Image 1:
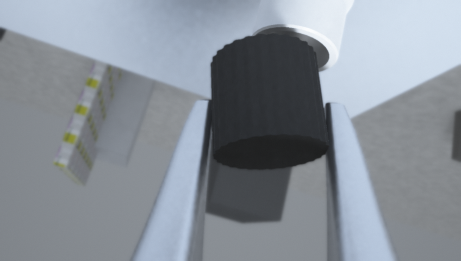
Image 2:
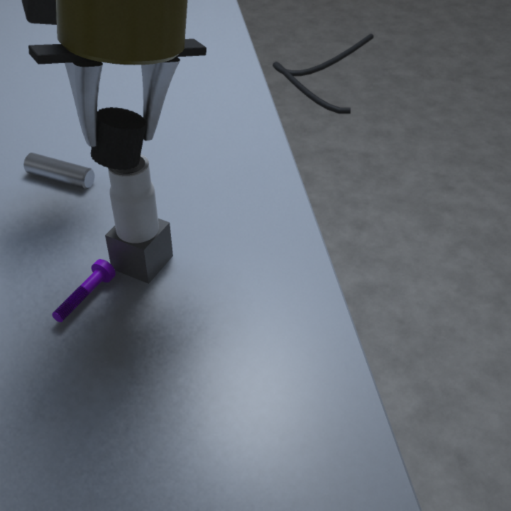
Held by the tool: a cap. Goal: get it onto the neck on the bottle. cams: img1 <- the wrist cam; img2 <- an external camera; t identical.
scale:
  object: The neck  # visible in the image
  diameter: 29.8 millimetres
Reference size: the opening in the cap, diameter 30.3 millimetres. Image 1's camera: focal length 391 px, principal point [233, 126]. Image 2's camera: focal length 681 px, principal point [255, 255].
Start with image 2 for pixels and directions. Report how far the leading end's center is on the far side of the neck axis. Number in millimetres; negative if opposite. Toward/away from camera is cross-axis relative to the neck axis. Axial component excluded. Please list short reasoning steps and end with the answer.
Image 2: leading end at [115, 157], neck at [128, 163]
Image 1: leading end at [263, 64], neck at [292, 52]
Let g be the gap along the axis, d the offset away from image 2's camera, and s the offset to the right in image 2
s ≈ -8.5 mm
In image 2 it looks 5.2 mm out along the axis: 0.81 g + 0.58 d + 0.01 s = 5.2
In image 1 it looks 5.7 mm out along the axis: 0.86 g - 0.49 d + 0.12 s = 5.7
Solving: g = 7.2 mm, d = -1.0 mm
=> -1.0
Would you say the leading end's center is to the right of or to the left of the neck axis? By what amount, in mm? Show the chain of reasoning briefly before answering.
Leading end at [115, 157], neck at [128, 163]
Gap along the axis ≈ 7.2 mm
Pushed straight on, it lands at [116, 166]
Its miss has a component of 11.9 px left
Scale that way ≈ 1.4 px/mm
Offset = 11.9 / 1.4 = 8.5 mm
=> Left, 8.5 mm
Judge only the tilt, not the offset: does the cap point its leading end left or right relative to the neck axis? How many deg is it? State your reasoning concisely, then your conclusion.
Leading end at [115, 157]
30 mm back along its center line: [121, 119]
If it were straight, that would be at [109, 121]
The difference has a component of 12.0 px right
At about 1.47 px/mm, that's 12.0 / 1.47 = 8.2 mm
Its back end leans asin(8.2 / 30) = 16° that way, so its leading end points left
=> Left, 16 deg
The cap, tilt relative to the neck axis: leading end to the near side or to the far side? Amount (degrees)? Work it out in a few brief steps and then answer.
Leading end at [115, 157]
30 mm back along its center line: [121, 119]
If it were straight, that would be at [109, 121]
The difference has a component of 2.6 px to the far side
At about 0.79 px/mm, that's 2.6 / 0.79 = 3.3 mm
Its back end leans asin(3.3 / 30) = 6° that way, so its leading end points to the near side
=> Near side, 6 deg
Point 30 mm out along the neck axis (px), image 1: [273, 135]
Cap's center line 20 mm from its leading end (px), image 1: [267, 120]
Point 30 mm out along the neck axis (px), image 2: [123, 128]
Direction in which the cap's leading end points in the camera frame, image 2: [-0.25, 0.81, 0.54]
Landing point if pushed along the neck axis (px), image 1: [267, 45]
